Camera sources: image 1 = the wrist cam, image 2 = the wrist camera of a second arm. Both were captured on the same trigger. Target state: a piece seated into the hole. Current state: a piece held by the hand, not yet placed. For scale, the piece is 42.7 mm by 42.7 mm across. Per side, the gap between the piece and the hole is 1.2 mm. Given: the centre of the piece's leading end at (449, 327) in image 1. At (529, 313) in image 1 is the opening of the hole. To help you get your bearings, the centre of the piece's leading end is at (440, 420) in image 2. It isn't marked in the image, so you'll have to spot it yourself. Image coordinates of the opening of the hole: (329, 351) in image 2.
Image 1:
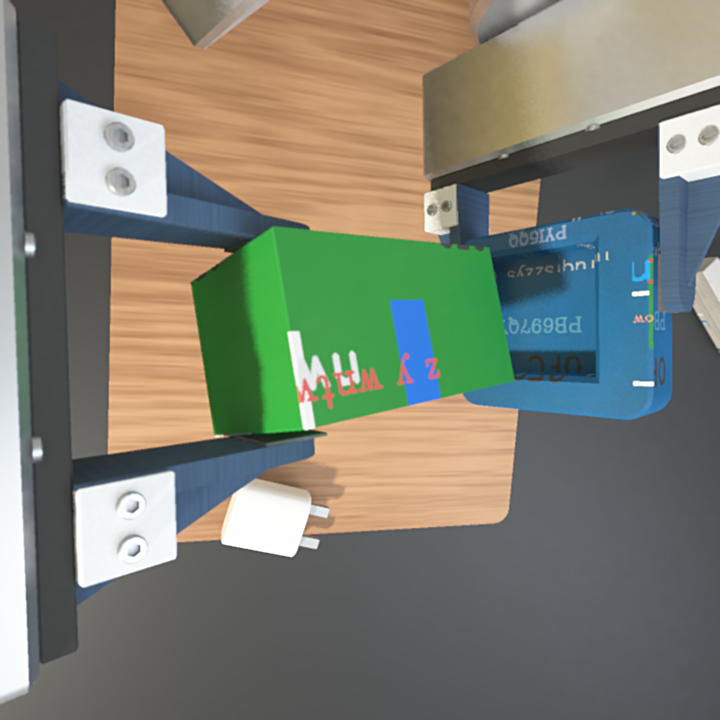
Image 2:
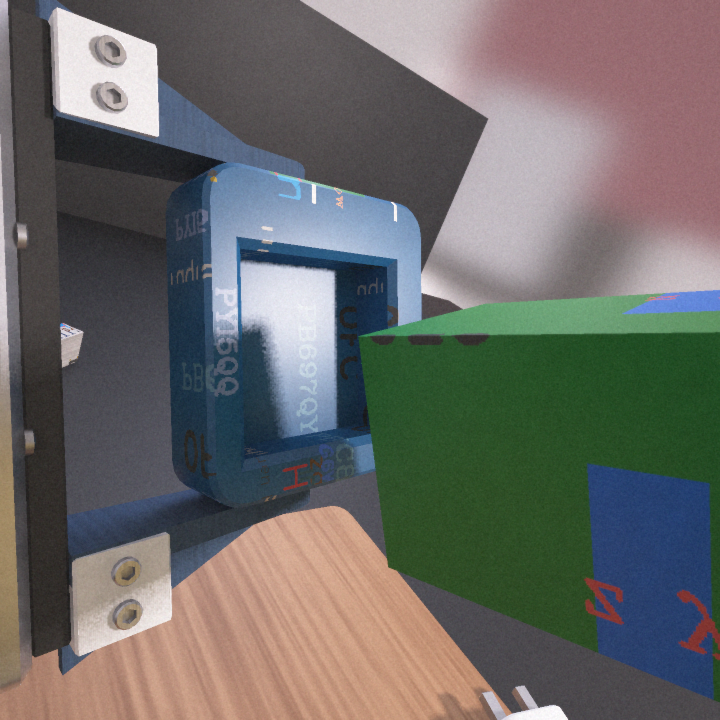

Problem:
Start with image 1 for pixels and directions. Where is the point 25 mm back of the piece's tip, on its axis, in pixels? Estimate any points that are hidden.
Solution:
(399, 331)

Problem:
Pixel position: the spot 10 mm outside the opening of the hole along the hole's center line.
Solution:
(515, 312)

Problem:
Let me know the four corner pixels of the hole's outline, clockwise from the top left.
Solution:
(476, 259), (592, 240), (593, 377), (478, 372)

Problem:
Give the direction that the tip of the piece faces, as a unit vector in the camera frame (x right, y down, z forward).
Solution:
[0.74, -0.09, 0.67]

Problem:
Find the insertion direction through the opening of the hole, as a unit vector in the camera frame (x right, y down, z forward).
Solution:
[0.74, -0.03, 0.67]

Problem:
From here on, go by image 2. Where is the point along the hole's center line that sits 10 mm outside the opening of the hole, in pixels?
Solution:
(357, 352)

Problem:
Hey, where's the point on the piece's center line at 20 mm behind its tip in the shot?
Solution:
(533, 432)

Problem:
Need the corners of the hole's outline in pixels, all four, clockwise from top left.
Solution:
(245, 247), (392, 265), (394, 431), (249, 461)

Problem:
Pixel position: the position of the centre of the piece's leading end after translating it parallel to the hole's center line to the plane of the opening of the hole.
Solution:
(345, 406)

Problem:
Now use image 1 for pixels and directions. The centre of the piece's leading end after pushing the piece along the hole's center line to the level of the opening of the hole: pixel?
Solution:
(496, 327)

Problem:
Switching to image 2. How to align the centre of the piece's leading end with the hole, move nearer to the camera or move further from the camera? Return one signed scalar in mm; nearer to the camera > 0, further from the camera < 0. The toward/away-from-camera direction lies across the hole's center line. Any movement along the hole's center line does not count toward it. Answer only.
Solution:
+6.6

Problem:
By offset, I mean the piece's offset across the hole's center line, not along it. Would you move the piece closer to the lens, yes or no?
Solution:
Yes

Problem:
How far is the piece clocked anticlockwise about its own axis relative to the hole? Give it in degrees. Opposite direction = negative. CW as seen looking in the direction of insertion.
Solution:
+10

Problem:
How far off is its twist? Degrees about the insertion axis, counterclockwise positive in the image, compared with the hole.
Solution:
+10

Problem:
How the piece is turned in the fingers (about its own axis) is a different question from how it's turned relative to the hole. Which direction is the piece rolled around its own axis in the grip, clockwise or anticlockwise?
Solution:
anticlockwise

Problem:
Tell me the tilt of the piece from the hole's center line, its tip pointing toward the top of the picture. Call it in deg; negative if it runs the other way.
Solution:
0

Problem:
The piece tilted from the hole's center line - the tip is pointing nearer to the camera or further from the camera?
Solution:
nearer
